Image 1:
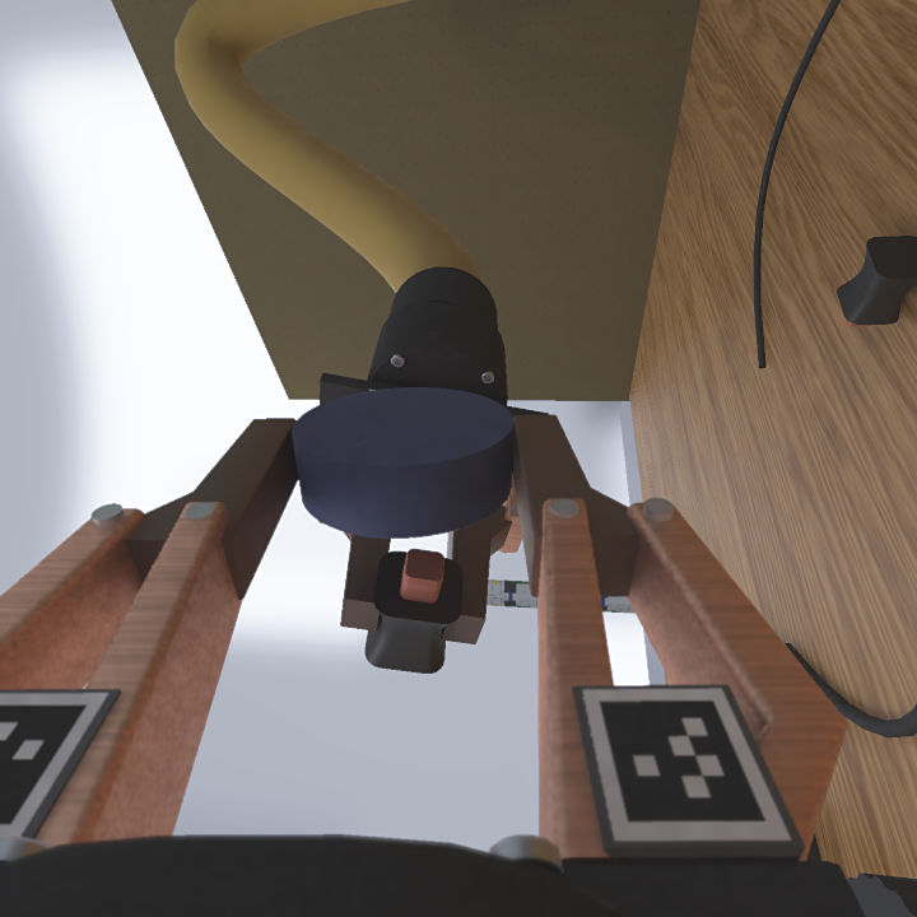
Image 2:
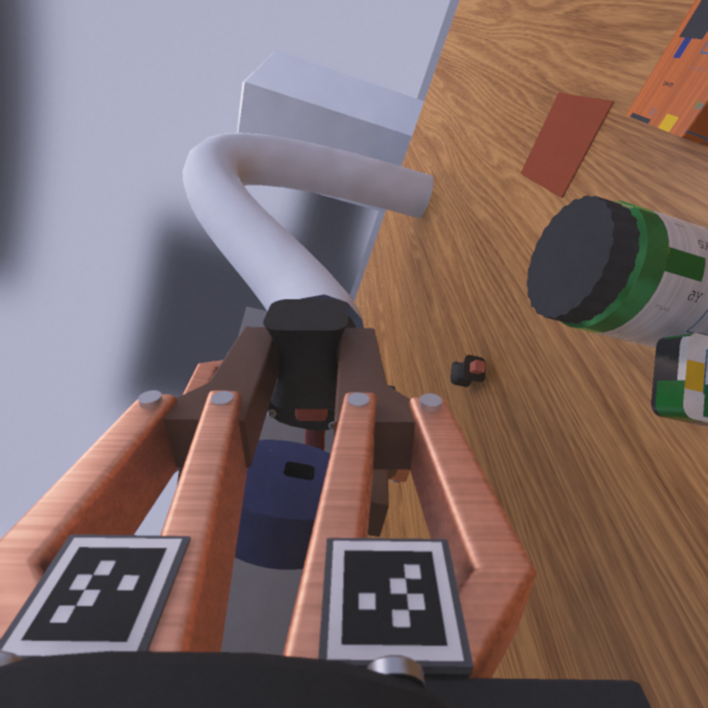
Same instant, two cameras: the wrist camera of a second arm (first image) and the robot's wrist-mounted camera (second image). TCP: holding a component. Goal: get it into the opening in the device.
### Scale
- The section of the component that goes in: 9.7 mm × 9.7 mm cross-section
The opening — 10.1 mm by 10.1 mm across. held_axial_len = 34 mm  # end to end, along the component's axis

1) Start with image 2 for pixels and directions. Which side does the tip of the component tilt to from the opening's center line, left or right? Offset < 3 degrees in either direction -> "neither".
Right
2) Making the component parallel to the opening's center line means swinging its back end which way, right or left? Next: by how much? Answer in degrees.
12 degrees right
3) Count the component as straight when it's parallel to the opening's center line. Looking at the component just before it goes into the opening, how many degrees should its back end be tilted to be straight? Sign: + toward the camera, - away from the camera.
-17°
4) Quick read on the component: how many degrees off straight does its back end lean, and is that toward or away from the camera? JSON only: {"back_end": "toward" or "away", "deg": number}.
{"back_end": "toward", "deg": 17}
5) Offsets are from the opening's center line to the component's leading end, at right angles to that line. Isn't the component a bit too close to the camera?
Yes
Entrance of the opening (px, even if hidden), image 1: (420, 490)
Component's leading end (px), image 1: (425, 564)
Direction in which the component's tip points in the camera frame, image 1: [0.19, -0.74, -0.65]
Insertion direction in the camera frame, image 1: [-0.01, -0.91, -0.41]
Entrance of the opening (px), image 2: (299, 470)
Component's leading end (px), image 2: (312, 411)
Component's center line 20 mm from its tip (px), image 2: (309, 357)
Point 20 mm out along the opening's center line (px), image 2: (311, 415)
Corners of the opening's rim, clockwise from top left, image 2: (286, 460), (315, 466), (313, 481), (282, 475)
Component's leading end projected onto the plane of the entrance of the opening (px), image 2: (299, 473)
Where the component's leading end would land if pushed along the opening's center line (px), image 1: (421, 485)
